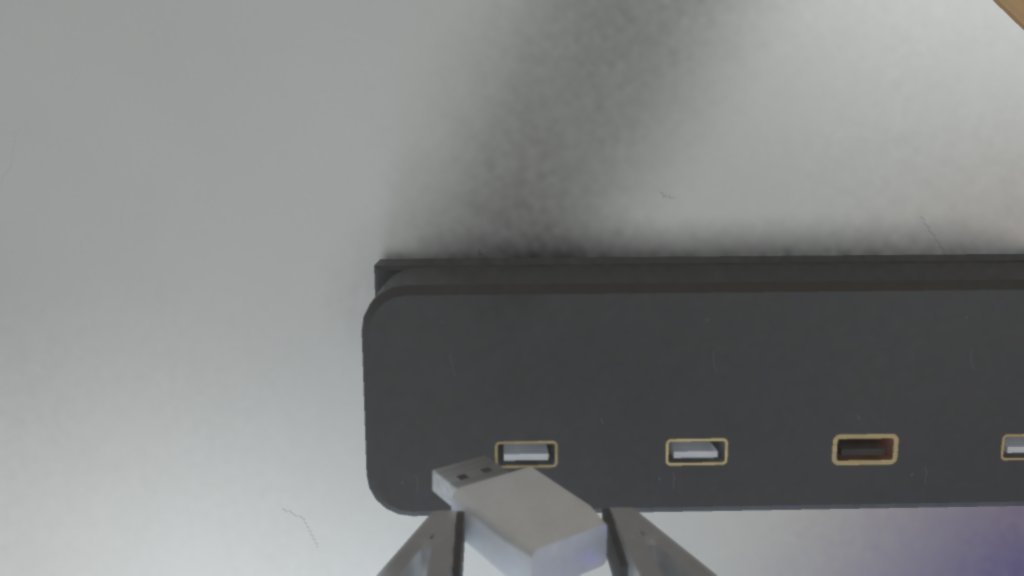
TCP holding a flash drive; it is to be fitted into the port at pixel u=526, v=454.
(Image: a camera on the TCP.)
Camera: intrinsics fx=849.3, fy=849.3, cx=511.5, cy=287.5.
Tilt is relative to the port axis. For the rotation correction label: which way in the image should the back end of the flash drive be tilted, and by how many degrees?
Left, 33°
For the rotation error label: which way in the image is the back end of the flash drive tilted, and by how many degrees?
Right, 33°
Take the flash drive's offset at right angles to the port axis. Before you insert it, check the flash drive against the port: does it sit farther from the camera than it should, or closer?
Closer
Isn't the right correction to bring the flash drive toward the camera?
No
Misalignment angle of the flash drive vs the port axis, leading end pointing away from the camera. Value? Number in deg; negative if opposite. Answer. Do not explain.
-7
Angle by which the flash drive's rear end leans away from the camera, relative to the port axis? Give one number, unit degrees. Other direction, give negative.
7
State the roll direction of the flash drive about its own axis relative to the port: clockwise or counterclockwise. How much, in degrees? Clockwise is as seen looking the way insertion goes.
0°
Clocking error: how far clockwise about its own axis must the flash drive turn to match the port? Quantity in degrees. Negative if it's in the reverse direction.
0
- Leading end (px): [458, 472]
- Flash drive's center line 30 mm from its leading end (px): [552, 543]
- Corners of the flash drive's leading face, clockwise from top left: [431, 469], [485, 454], [484, 475], [431, 490]
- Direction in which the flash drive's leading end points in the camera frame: [-0.57, -0.22, 0.79]
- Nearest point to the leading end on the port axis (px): [530, 487]
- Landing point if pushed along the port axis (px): [461, 440]
